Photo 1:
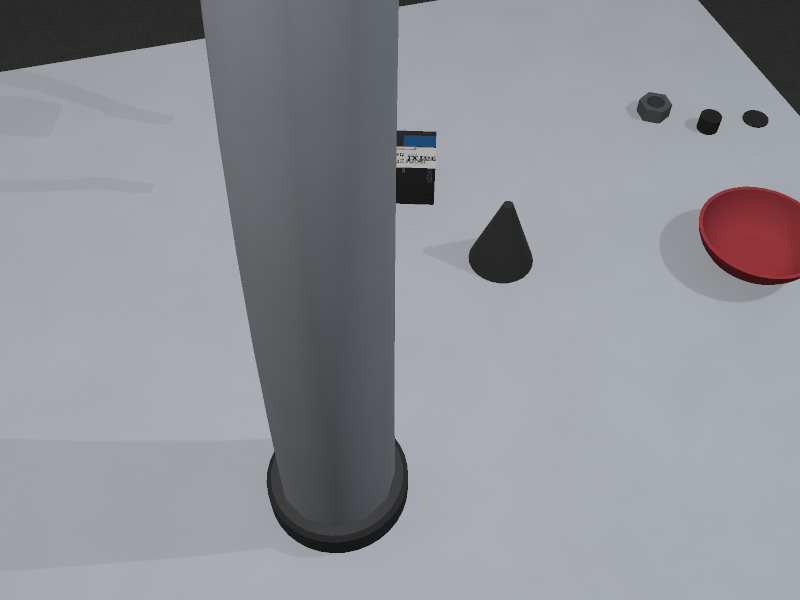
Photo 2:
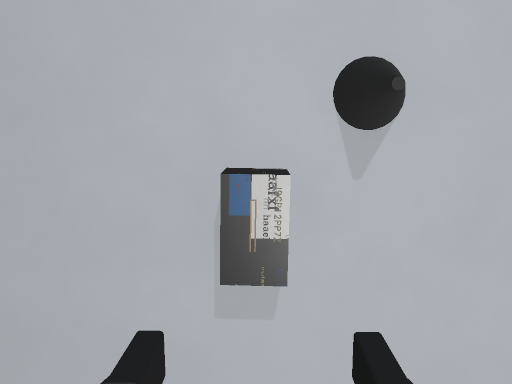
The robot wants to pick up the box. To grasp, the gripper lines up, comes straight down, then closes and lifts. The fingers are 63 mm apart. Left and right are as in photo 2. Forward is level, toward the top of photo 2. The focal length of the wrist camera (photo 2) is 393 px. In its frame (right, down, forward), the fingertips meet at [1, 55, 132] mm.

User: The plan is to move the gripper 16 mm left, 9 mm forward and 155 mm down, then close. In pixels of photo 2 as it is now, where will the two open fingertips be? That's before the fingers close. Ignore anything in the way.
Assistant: [194, 223] and [281, 223]

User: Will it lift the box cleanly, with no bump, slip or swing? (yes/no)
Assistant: no

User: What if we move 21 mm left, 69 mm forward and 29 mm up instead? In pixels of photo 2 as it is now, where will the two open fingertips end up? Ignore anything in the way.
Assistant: [36, 153] and [300, 153]

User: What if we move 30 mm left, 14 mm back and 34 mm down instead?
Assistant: [115, 338] and [262, 339]

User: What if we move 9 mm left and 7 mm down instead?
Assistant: [145, 342] and [323, 343]

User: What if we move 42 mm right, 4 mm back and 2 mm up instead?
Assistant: [288, 369] and [479, 371]

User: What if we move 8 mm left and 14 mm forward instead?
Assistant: [139, 314] and [329, 315]

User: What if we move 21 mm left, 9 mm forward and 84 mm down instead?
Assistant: [164, 251] and [280, 251]
